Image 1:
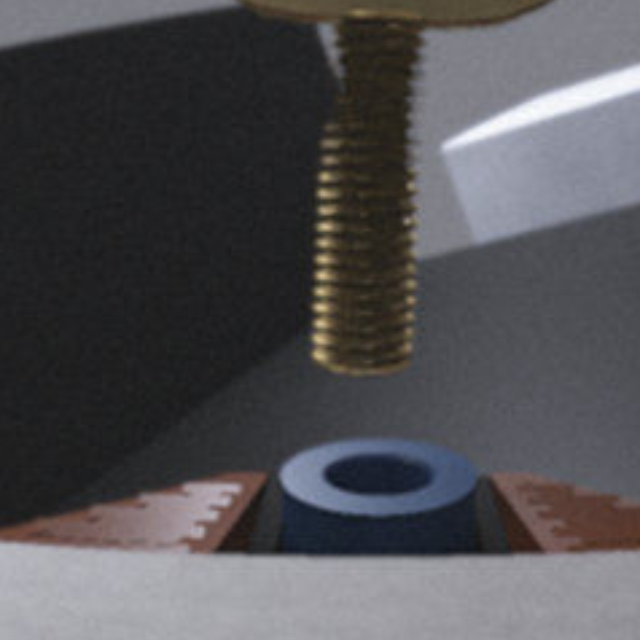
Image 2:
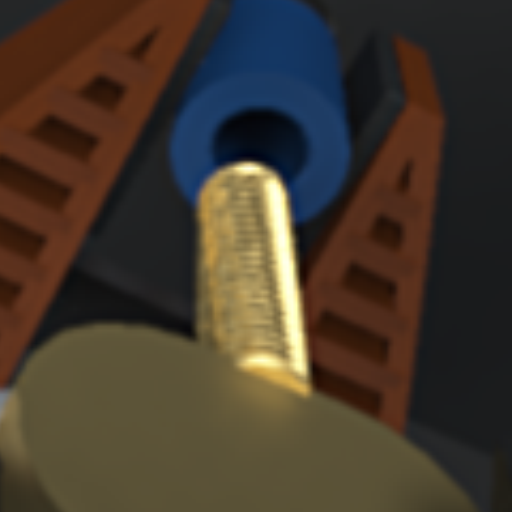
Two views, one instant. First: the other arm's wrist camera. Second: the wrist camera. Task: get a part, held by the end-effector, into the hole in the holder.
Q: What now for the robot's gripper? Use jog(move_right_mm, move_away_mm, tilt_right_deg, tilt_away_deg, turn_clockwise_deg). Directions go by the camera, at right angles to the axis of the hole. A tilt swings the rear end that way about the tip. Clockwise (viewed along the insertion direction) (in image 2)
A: jog(1.4, 0.2, -2, -2, 0)
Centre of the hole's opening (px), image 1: (379, 473)
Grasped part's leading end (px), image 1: (362, 362)
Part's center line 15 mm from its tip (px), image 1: (371, 176)
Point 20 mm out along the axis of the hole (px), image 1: (379, 236)
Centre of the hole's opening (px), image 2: (260, 153)
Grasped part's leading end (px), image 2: (243, 202)
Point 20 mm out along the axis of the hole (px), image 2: (259, 267)
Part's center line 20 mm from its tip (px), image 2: (251, 340)
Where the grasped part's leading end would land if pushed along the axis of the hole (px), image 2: (244, 151)
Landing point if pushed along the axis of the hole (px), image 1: (363, 475)
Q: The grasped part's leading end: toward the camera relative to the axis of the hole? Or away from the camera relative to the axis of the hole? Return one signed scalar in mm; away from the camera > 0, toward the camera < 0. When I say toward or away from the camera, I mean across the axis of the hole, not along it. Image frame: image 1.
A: 0
